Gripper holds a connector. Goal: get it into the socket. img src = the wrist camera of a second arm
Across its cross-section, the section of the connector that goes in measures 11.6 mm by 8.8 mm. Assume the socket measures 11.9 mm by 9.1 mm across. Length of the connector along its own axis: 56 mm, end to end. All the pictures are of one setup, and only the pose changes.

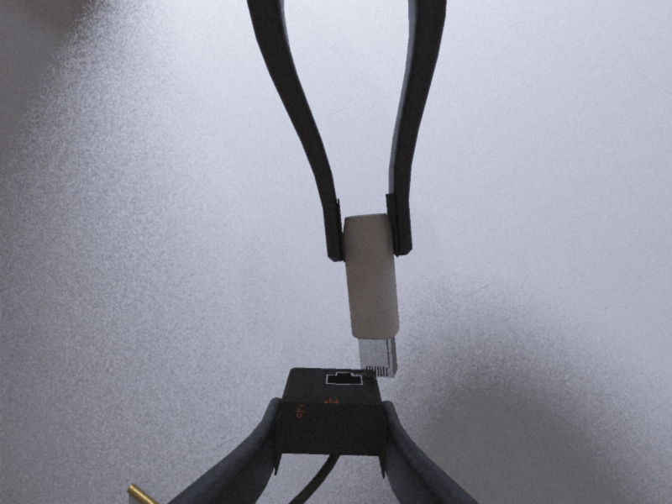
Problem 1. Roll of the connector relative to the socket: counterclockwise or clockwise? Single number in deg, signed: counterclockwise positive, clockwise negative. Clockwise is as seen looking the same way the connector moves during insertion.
-20

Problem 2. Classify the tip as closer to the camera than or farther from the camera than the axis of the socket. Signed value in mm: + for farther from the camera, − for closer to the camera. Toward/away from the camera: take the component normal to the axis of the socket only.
4

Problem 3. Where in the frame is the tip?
(379, 373)

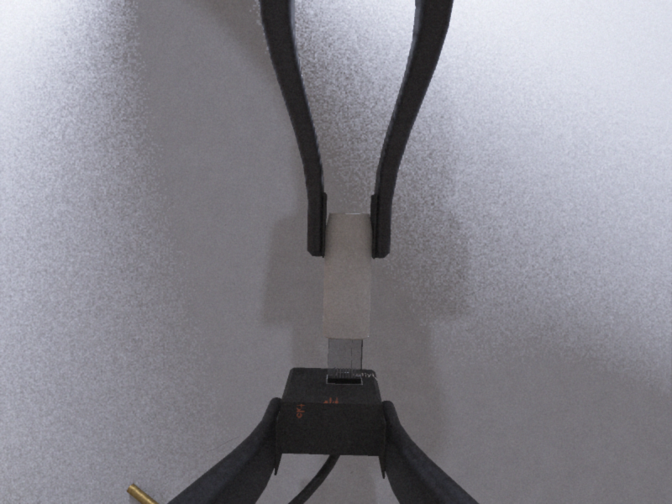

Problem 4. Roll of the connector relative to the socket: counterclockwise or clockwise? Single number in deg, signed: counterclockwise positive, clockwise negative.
0

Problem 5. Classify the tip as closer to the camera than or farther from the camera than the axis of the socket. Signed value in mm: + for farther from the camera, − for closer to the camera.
0

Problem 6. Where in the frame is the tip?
(344, 375)

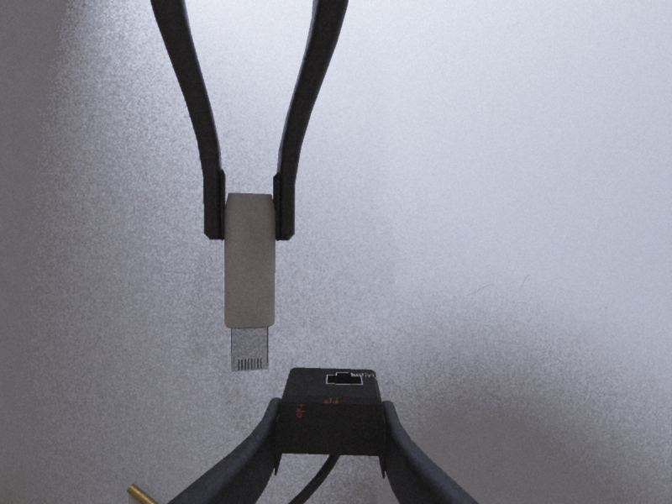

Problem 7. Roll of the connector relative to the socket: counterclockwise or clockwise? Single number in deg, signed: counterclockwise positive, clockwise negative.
14

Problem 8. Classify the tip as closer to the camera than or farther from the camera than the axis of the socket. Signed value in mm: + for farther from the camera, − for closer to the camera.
-5

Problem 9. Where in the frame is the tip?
(249, 366)

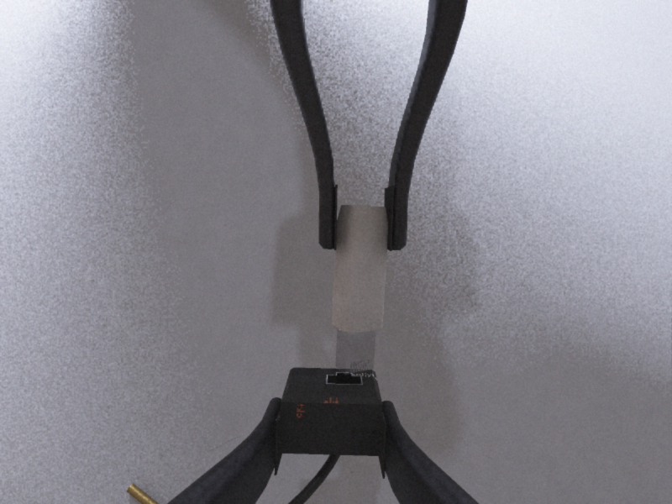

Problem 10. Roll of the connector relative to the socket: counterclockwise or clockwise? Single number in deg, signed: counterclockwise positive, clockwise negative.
30

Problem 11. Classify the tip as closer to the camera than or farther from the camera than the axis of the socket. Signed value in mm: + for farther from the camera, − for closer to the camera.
0

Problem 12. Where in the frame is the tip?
(354, 368)

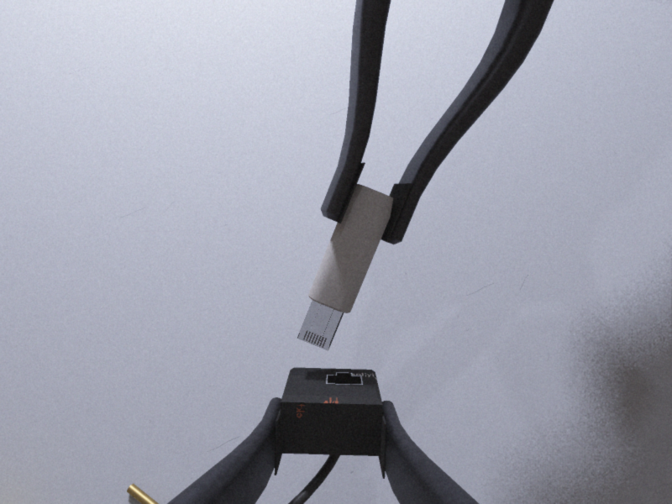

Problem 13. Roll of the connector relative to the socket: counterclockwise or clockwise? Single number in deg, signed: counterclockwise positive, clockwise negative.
-2

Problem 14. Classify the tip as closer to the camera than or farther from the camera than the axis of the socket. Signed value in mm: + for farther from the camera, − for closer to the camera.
2

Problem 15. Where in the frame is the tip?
(313, 341)

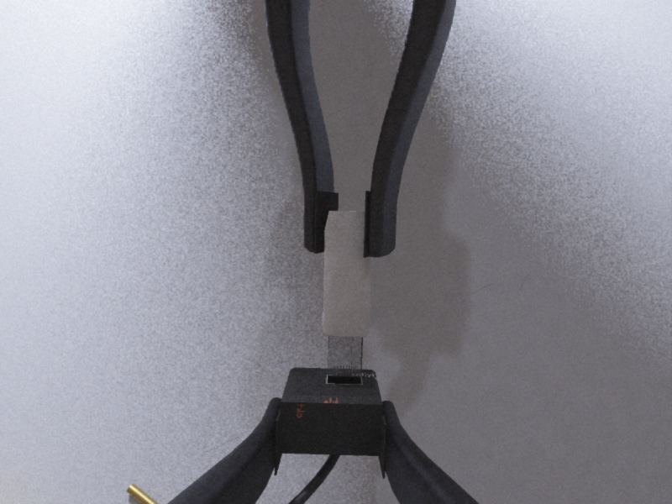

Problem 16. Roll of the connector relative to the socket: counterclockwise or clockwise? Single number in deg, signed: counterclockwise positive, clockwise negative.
0

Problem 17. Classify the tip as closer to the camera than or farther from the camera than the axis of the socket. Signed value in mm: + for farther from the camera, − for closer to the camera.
0

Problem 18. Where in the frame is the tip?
(344, 373)

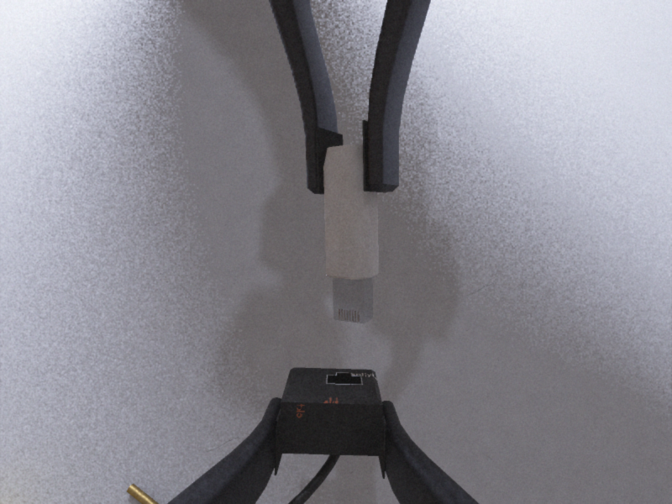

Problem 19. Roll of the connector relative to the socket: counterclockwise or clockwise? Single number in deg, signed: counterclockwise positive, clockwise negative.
-29

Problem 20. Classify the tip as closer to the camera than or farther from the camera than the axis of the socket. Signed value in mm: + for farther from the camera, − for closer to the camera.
-3

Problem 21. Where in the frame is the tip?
(353, 319)

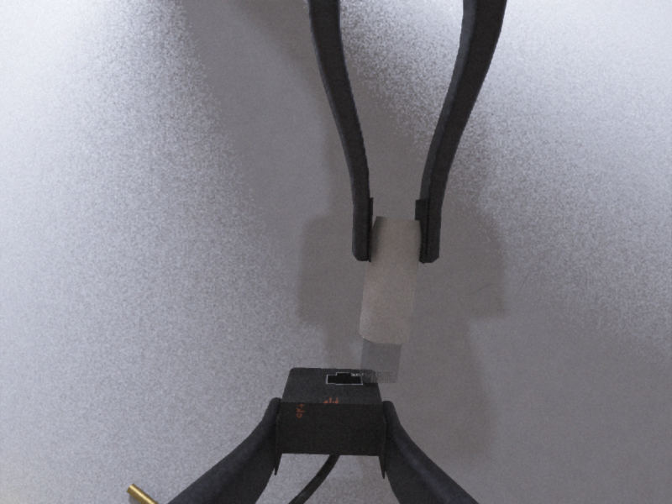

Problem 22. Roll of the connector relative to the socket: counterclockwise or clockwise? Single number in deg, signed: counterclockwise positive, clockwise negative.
15

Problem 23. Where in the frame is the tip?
(377, 379)
